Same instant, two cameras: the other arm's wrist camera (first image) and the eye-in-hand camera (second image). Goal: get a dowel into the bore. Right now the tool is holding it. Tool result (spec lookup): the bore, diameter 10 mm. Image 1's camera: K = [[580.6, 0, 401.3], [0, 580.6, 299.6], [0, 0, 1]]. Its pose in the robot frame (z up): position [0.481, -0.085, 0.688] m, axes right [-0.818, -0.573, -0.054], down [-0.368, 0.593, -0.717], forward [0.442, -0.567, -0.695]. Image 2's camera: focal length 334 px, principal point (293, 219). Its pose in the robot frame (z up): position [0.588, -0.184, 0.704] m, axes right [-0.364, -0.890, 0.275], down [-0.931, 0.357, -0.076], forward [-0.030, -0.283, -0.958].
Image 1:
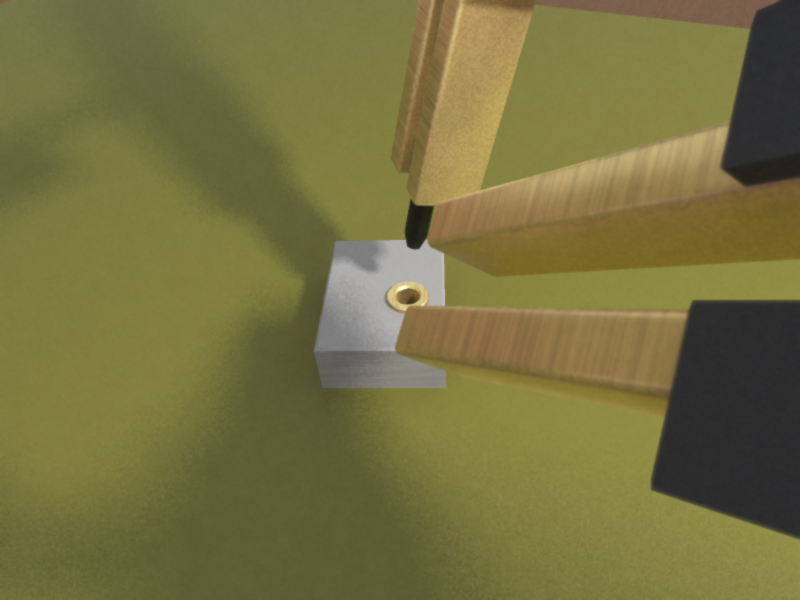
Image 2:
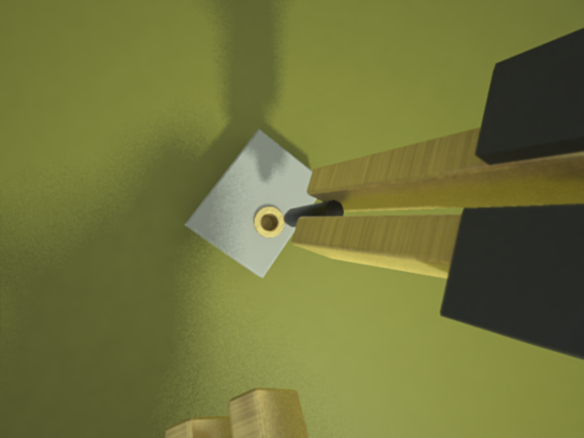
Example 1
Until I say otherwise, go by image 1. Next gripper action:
Tilt the dowel's rear end 13 degrees to the left and 9 degrees nearer to the camera, pivoting on its tip. Shift the dowel 3.5 mm to the left and 2.0 mm nearer to the camera. Then guide it straight in.
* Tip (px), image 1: (413, 245)
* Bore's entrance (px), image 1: (407, 295)
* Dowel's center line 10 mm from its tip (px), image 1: (418, 223)
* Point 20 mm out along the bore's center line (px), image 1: (405, 258)
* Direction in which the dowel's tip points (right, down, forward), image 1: [-0.16, 0.81, 0.57]
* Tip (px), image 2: (288, 218)
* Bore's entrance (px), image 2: (269, 221)
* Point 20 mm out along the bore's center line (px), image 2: (278, 219)
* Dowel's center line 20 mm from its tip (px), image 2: (310, 215)
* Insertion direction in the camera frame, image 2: [-0.27, 0.08, 0.96]
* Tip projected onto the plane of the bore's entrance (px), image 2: (276, 222)
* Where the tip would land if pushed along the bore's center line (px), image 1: (415, 291)
